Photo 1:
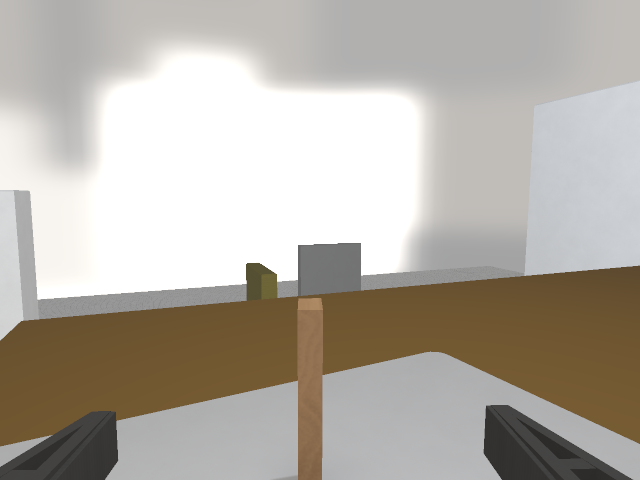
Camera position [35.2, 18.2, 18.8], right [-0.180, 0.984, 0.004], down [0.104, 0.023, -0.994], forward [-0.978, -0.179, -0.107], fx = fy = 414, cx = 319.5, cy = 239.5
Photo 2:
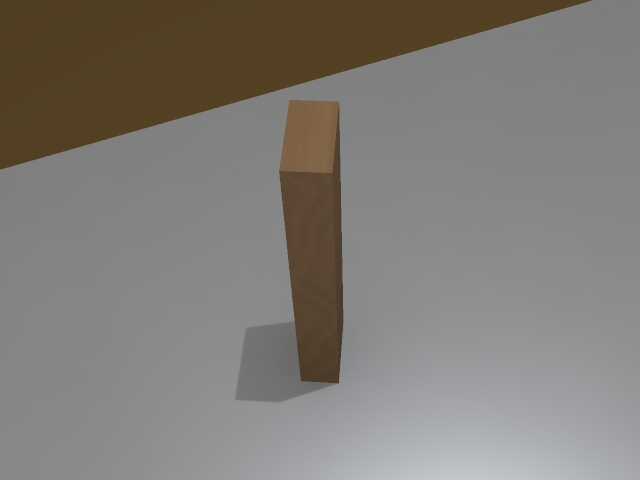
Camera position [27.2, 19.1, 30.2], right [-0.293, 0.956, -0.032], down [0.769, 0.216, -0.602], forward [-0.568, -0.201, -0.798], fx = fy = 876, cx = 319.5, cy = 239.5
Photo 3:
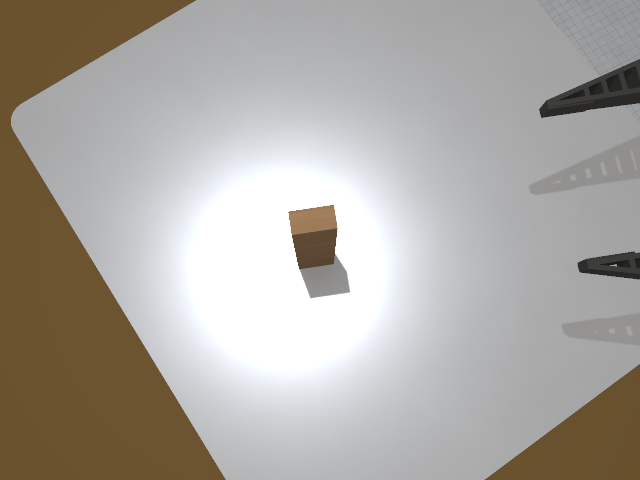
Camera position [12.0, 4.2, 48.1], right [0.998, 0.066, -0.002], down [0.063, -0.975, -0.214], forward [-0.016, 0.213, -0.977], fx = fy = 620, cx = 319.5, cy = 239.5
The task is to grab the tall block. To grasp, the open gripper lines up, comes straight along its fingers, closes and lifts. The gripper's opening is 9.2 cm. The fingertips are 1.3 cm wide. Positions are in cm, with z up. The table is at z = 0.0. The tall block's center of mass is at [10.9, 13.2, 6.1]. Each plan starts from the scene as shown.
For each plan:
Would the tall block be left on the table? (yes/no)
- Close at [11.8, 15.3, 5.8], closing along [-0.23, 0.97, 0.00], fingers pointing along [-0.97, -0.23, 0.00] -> yes
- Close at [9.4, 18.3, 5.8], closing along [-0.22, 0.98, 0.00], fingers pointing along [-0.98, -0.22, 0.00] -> yes
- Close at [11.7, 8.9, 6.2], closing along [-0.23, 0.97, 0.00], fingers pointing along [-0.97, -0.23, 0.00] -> yes
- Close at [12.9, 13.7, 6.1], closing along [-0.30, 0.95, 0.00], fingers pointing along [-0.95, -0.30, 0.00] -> yes
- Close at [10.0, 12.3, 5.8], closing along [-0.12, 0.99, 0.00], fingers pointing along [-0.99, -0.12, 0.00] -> no
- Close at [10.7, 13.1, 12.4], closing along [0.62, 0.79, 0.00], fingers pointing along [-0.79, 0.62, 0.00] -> no
